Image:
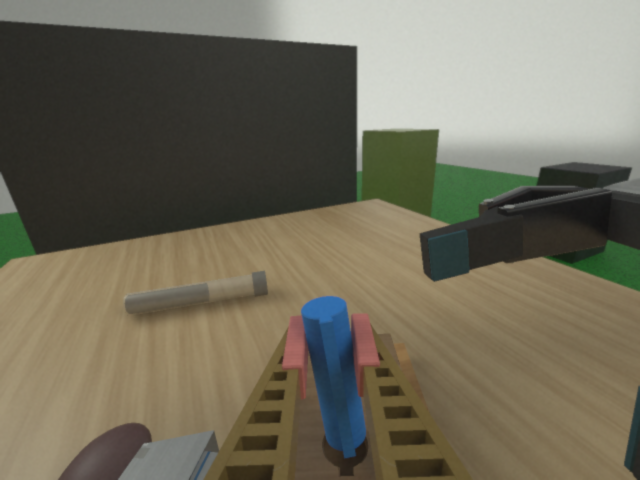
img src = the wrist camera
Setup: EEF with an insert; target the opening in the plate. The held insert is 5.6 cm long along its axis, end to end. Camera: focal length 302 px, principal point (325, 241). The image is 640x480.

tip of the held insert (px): (345, 432)
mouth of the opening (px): (345, 444)
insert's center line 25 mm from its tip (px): (336, 380)
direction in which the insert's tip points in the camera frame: [0.16, 0.95, 0.26]
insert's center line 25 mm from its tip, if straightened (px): (345, 386)
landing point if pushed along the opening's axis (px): (346, 439)
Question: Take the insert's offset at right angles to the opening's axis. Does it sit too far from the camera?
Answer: Yes.
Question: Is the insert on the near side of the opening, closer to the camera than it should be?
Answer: No
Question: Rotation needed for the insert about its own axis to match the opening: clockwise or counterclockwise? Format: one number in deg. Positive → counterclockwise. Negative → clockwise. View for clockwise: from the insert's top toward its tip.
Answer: -5
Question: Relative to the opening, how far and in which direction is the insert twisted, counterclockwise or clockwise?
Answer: It's twisted 5° counterclockwise.
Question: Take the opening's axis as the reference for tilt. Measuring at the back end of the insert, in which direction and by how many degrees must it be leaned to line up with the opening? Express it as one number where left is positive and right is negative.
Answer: -7°
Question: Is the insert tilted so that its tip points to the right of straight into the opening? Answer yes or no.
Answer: yes
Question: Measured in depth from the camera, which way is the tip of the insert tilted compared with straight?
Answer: Toward the camera
